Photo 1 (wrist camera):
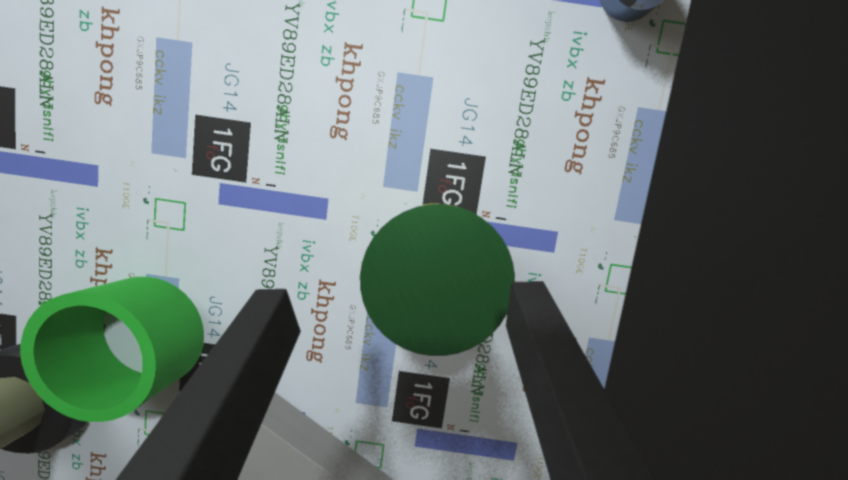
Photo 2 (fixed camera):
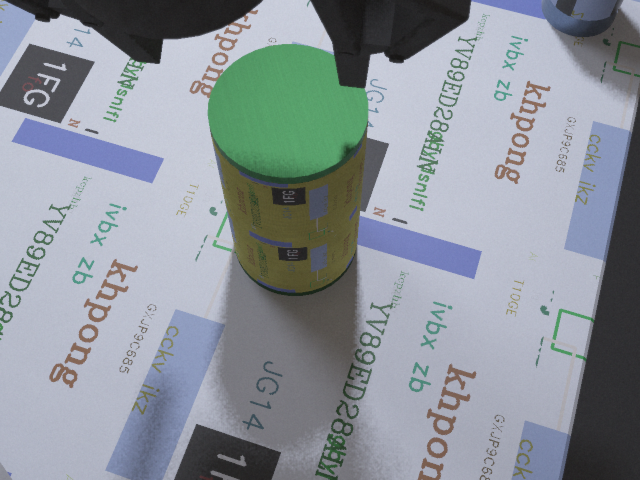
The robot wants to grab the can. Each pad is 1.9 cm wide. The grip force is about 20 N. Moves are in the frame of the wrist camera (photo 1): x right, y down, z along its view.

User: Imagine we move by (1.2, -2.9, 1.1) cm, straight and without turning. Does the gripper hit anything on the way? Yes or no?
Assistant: No

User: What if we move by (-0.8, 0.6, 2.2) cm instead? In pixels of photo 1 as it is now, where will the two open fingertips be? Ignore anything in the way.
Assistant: (297, 313) and (471, 308)

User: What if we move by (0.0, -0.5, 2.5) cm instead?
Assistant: (319, 285) and (491, 279)
